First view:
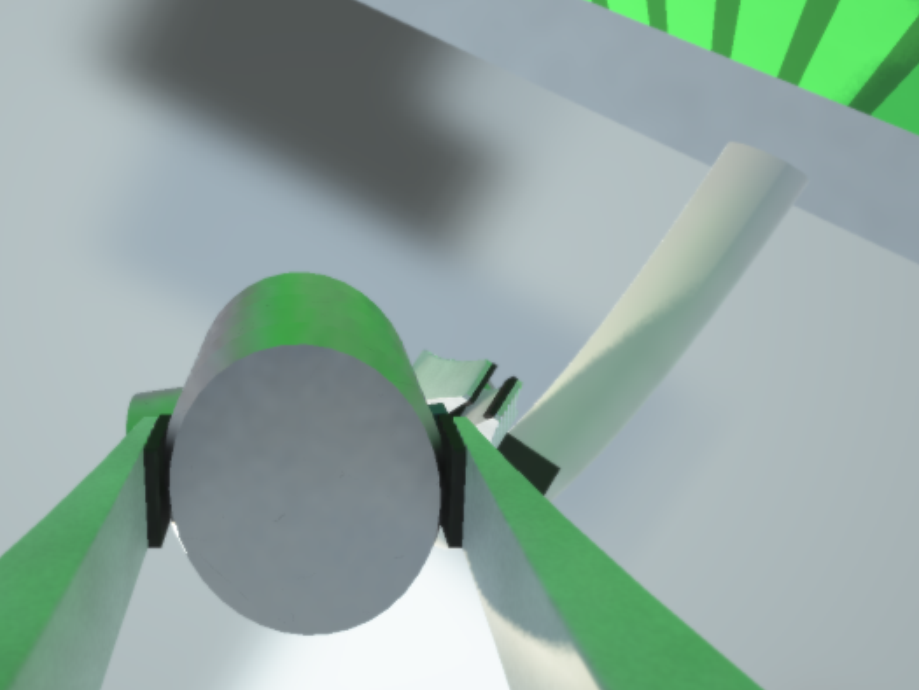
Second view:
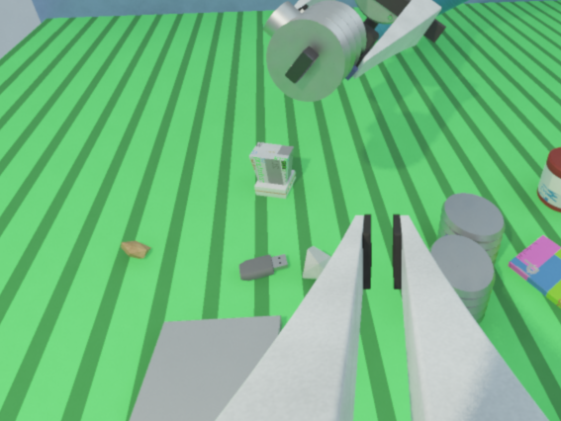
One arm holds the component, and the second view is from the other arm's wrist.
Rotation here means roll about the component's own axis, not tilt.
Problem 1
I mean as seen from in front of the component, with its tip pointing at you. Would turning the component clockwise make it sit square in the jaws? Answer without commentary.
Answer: No
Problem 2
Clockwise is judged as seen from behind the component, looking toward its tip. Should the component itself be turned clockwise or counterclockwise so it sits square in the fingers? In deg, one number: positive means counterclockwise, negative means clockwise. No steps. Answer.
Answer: -8
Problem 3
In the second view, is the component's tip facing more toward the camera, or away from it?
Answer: Toward
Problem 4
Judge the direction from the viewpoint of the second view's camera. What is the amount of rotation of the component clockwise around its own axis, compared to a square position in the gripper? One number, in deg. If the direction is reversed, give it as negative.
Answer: +8
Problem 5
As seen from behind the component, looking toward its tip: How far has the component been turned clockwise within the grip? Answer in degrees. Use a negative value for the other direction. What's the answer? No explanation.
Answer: -8
